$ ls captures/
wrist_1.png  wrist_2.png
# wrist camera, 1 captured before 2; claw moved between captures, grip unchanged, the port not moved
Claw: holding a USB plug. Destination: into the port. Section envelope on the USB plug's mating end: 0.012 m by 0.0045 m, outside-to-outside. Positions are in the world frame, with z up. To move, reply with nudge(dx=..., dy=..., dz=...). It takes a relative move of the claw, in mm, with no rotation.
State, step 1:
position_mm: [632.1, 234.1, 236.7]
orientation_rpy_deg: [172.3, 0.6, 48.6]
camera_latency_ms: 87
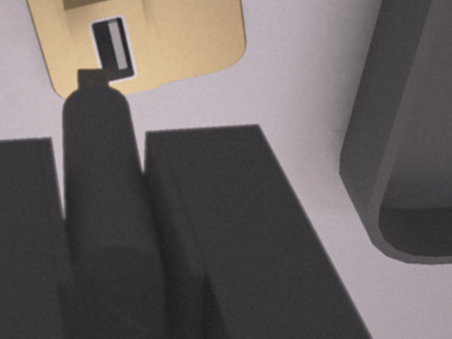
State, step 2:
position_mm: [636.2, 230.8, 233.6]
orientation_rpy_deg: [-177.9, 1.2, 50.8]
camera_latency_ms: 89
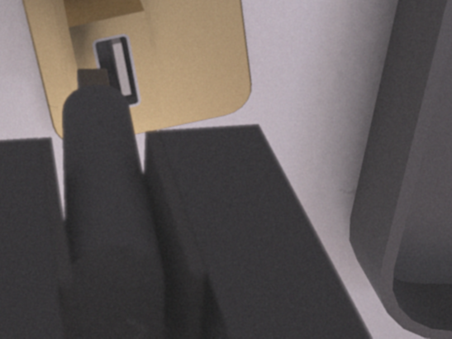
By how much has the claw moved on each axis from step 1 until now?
[4.1, -3.3, -3.1]

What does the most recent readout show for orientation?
[-177.9, 1.2, 50.8]
